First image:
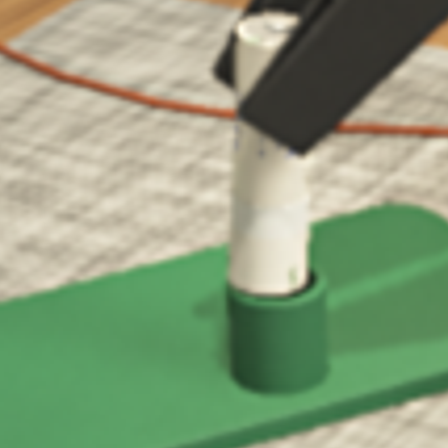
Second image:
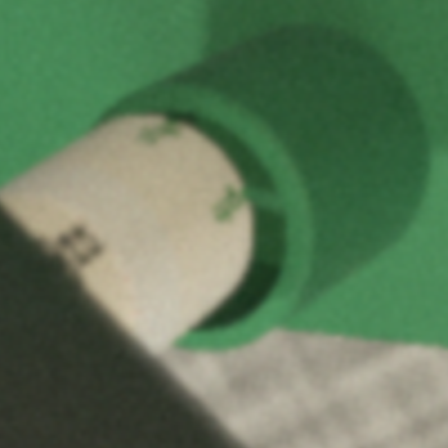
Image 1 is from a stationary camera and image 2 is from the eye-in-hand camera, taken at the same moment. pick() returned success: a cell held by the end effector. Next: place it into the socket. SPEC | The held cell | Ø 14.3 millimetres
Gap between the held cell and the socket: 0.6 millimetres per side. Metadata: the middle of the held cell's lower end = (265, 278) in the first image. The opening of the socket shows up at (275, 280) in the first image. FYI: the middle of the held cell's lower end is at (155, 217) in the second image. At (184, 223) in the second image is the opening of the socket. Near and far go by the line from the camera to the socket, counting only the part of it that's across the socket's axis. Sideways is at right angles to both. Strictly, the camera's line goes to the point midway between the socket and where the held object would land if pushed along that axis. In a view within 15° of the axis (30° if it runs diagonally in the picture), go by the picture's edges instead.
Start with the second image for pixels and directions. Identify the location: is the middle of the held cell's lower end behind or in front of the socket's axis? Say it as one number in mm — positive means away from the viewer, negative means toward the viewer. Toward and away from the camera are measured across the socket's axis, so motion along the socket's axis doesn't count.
1.3
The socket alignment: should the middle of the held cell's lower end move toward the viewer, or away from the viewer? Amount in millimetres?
1.3 mm toward
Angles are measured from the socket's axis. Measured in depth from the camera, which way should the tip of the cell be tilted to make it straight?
Toward the camera
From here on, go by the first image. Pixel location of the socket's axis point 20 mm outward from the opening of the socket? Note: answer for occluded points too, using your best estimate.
(271, 183)
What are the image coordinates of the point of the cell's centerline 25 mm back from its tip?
(271, 155)
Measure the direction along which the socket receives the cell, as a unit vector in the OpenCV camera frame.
[0.08, 0.90, 0.43]
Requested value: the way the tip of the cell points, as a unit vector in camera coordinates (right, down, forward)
[-0.01, 0.91, 0.41]
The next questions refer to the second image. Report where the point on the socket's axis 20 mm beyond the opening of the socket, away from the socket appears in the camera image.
(22, 316)
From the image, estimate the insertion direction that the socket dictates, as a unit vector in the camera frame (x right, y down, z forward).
[0.55, -0.38, 0.74]
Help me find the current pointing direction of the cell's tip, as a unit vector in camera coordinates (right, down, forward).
[0.48, -0.41, 0.78]
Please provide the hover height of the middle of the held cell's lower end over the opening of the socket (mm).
0.7
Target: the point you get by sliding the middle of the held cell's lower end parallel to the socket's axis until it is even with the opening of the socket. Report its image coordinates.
(161, 214)
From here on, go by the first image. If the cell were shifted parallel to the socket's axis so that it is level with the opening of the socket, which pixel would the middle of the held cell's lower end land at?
(266, 281)
